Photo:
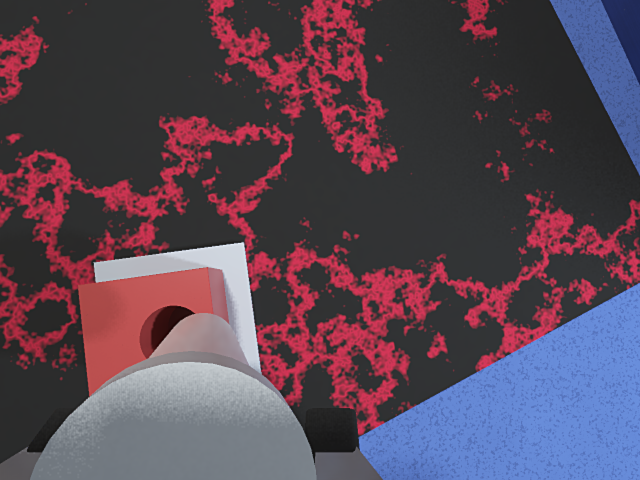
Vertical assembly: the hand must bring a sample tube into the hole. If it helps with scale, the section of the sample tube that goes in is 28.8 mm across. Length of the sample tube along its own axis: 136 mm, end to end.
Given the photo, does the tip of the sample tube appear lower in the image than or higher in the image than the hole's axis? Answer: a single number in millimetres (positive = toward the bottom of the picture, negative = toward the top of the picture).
-1
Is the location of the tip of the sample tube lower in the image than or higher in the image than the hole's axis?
Higher
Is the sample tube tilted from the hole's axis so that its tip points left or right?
Left
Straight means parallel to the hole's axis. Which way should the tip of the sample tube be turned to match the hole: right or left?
Right
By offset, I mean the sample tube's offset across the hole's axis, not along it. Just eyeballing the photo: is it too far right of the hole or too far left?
It's too far right.
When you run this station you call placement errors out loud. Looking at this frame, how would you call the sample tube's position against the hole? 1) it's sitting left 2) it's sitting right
2
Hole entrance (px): (172, 337)
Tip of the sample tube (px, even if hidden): (202, 347)
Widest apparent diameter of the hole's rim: 67 px
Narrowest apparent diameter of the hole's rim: 63 px
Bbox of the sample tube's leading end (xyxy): [169, 316, 233, 378]
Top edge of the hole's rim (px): (173, 305)
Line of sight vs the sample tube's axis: 8.0°
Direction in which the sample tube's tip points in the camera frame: [-0.24, 0.09, 0.97]
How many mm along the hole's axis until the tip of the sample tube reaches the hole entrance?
Hard to tell when looking along the axis: probably 22 to 47 mm. A look from the side would settle it.
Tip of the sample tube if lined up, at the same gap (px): (150, 350)
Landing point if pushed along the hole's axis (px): (215, 335)
